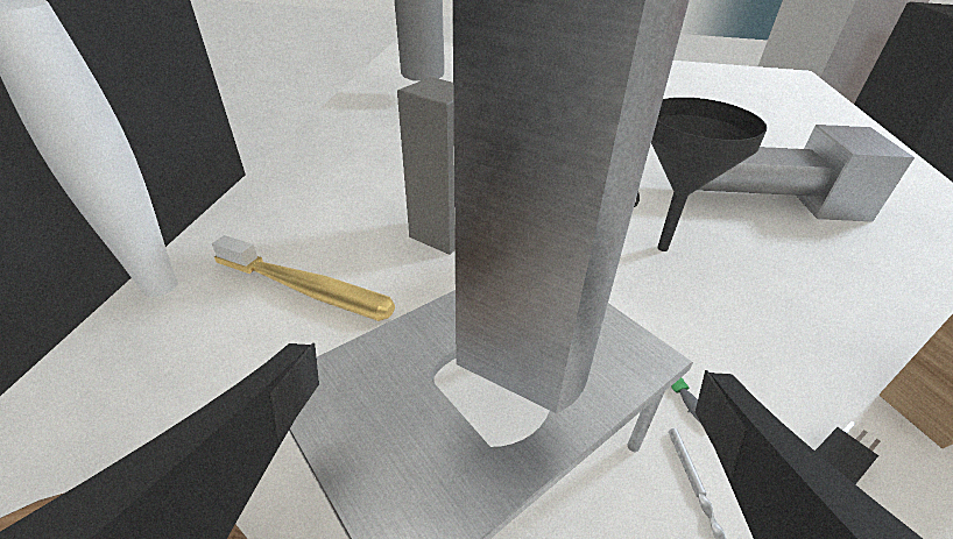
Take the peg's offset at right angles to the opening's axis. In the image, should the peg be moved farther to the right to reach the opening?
No
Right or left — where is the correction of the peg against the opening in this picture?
Left
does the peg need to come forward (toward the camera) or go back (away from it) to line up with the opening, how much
back, 8 mm
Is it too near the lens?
Yes
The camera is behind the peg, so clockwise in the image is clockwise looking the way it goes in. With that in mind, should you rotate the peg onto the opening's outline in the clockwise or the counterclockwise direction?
Rotate it in the clockwise direction.
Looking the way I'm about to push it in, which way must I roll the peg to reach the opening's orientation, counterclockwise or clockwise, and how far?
Clockwise, 20.6°.
